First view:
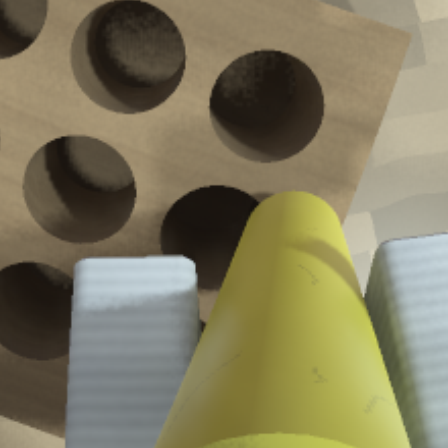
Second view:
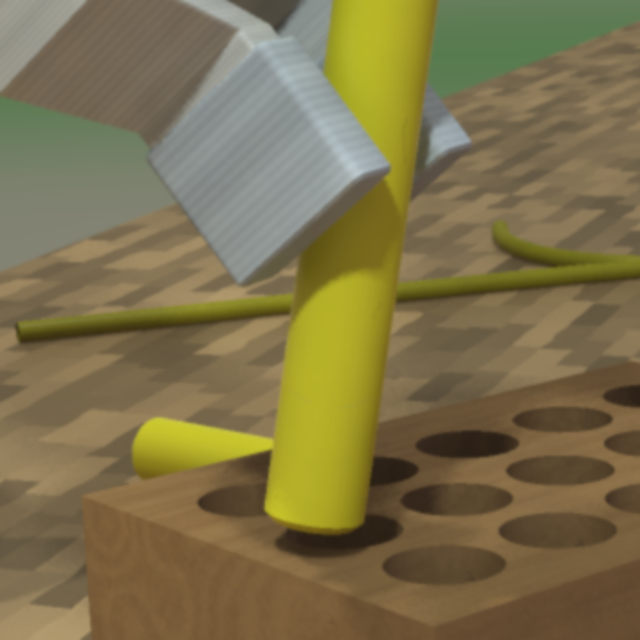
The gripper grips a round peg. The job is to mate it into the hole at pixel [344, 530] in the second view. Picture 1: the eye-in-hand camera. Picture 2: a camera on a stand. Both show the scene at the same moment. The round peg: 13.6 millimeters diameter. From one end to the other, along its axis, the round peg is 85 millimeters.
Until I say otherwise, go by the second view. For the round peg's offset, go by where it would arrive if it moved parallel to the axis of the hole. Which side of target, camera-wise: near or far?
Near.
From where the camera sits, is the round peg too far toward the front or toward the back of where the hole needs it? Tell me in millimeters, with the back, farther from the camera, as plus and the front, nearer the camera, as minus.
-9.7 mm
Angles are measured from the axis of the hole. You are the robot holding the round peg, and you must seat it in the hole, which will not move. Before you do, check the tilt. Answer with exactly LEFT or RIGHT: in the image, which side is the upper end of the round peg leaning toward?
RIGHT
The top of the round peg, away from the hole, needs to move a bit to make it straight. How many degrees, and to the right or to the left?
10° to the left
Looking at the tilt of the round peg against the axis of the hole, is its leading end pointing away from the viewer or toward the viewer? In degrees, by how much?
3 degrees toward
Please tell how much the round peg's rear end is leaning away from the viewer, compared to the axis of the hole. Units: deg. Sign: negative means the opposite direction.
3
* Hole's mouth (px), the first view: (217, 239)
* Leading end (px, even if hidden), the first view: (293, 236)
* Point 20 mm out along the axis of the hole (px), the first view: (223, 286)
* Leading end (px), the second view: (313, 522)
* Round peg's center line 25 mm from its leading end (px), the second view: (338, 341)
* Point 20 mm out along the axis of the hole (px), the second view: (339, 392)
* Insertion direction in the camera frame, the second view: [0.02, 0.96, 0.27]
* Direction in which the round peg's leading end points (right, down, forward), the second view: [-0.15, 0.97, 0.21]
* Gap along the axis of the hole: 4.5 mm
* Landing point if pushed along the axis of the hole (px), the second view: (314, 553)
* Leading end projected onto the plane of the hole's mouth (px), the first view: (289, 227)
